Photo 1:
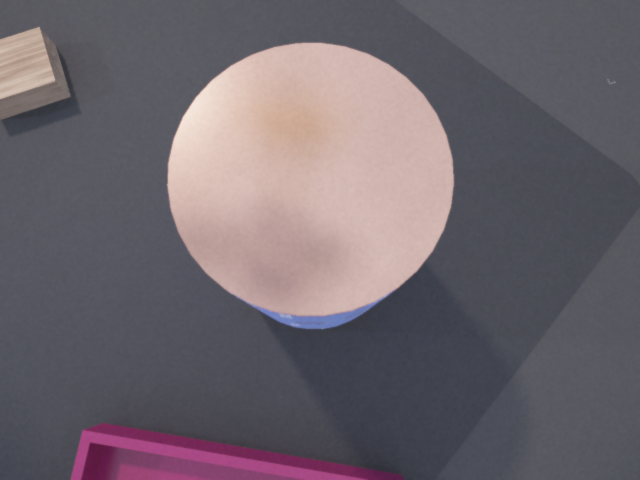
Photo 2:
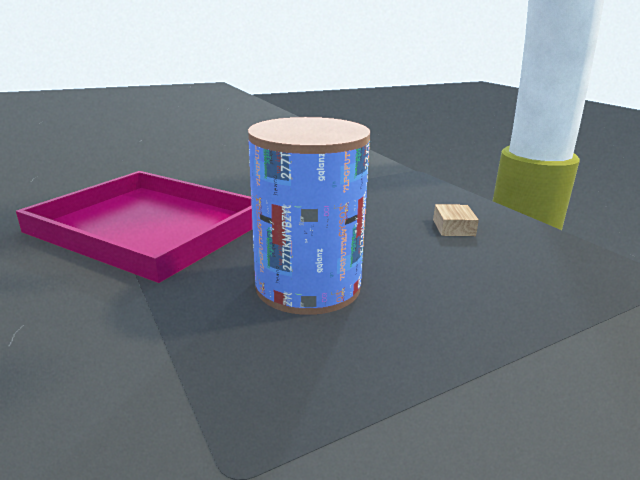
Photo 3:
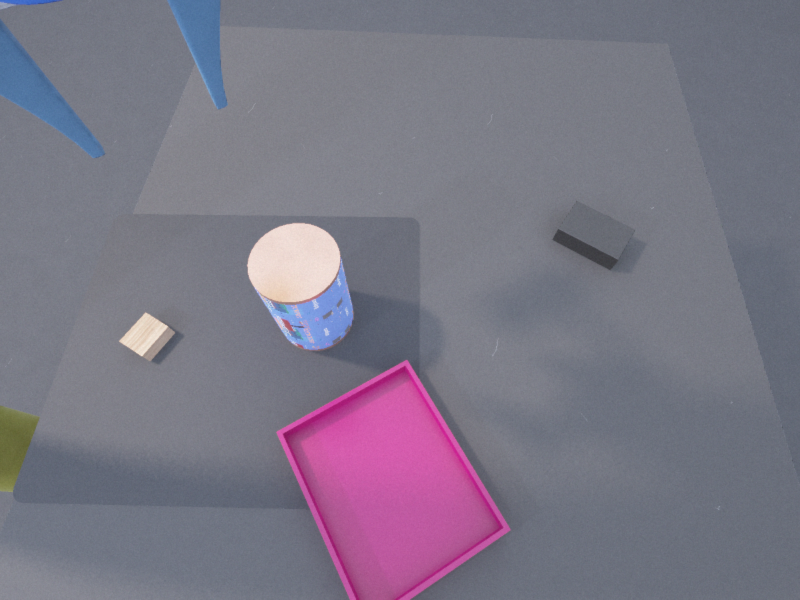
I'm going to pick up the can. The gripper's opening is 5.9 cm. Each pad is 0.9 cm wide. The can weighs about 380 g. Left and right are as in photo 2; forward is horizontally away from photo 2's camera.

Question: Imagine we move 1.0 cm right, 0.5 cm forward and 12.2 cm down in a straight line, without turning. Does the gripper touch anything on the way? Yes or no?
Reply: No
